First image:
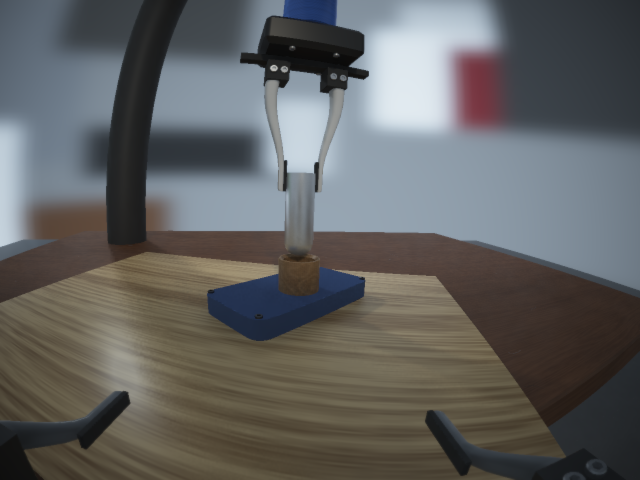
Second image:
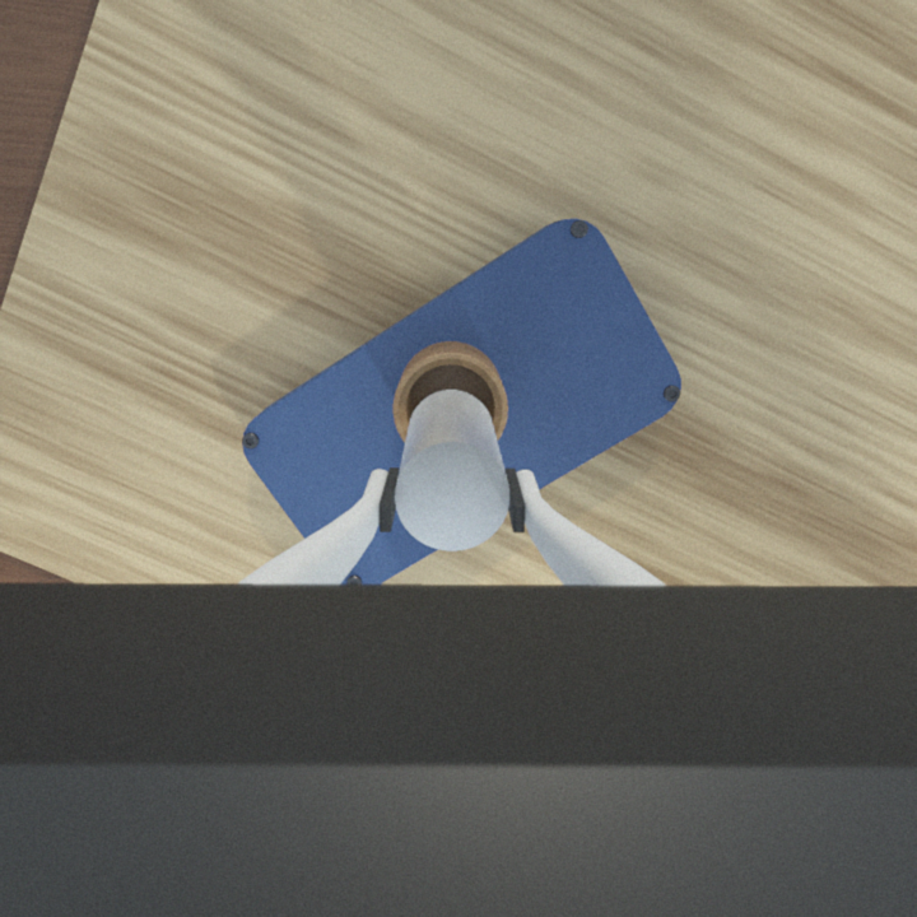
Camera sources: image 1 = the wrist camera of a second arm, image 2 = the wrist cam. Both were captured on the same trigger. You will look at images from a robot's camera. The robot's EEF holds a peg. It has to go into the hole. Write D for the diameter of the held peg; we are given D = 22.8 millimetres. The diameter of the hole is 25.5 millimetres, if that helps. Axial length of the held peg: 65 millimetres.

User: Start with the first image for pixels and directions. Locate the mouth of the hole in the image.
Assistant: (299,257)
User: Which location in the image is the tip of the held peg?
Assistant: (298,255)
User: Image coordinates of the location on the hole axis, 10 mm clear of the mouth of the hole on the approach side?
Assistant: (299,245)
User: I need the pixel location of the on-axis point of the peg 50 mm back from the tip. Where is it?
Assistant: (300,192)
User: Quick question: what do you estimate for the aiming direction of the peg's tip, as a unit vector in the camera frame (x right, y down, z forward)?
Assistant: [-0.04, 0.98, 0.17]
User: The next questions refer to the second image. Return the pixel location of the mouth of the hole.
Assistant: (450,410)
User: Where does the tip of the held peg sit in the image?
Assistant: (450,422)
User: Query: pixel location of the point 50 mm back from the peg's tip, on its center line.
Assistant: (451,475)
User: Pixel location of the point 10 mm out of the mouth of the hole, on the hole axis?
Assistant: (450,418)
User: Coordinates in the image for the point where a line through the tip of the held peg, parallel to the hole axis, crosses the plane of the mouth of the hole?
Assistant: (450,421)
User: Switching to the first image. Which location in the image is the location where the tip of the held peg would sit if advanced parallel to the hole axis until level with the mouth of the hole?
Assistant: (298,256)
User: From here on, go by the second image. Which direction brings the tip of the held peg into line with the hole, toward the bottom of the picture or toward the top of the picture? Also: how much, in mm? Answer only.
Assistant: Up, 3.3 mm
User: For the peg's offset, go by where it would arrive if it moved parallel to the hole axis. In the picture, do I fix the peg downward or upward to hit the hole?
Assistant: Fix it upward in the picture.
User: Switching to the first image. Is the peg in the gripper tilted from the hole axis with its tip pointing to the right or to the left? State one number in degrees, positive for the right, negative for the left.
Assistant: 0
